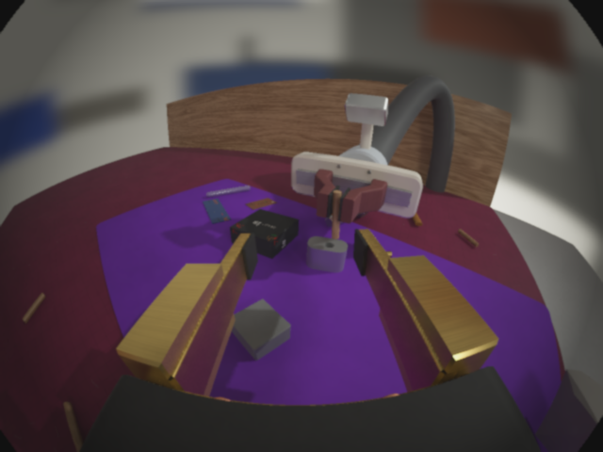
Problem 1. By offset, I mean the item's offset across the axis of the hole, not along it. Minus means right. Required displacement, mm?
4.7 mm
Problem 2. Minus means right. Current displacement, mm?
-4.7 mm
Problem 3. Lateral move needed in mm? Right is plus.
-4.7 mm
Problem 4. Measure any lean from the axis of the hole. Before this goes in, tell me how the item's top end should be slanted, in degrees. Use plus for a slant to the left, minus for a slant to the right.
-4°
